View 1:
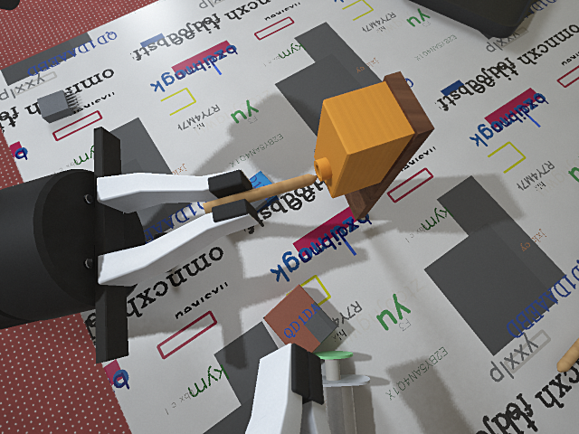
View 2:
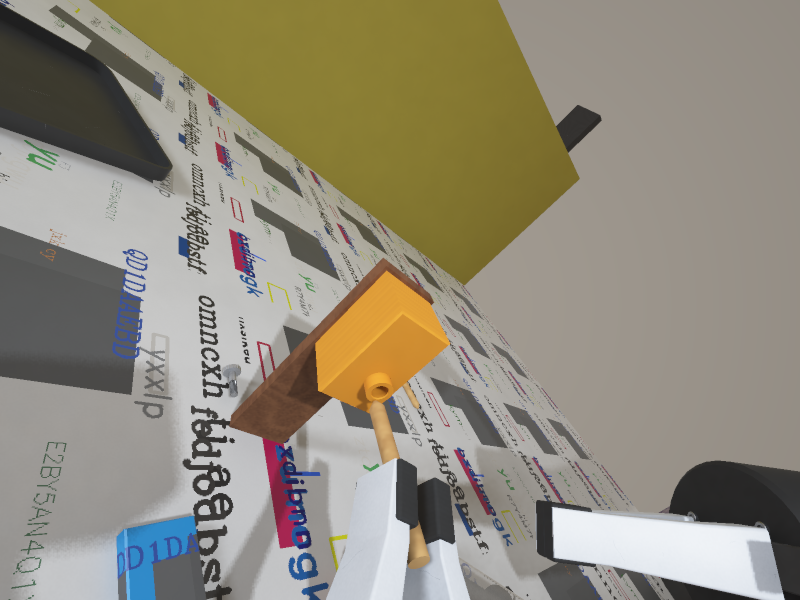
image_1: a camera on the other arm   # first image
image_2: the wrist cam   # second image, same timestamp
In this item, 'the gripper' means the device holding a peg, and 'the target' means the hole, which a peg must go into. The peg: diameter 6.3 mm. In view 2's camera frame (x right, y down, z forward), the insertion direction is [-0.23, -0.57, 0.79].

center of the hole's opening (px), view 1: [317, 171]
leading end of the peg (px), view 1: [316, 177]
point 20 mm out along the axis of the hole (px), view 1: [281, 183]
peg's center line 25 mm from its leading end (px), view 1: [271, 190]
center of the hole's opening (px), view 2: [379, 392]
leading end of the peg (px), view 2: [375, 402]
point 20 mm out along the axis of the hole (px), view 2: [389, 434]
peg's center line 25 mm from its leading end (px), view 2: [389, 453]
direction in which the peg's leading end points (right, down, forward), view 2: [-0.26, -0.51, 0.82]
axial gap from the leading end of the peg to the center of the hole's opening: 1 mm
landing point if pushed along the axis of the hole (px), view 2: [374, 400]
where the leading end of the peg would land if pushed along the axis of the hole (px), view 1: [318, 177]

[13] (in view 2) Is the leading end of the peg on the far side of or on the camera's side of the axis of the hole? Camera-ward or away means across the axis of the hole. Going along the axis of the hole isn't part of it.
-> far side

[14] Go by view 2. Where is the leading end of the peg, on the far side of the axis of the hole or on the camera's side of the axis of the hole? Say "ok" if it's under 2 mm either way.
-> far side

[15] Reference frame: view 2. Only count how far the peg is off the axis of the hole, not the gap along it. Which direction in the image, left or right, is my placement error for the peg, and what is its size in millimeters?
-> Left, 3 mm

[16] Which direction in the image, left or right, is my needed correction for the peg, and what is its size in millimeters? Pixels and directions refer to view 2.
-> Right, 3 mm

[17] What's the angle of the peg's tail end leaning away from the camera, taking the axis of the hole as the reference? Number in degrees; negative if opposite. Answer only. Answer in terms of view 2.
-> -3

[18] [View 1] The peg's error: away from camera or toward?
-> Away from the camera.

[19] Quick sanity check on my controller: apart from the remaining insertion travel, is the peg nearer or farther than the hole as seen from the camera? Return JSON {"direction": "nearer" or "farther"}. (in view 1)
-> {"direction": "farther"}
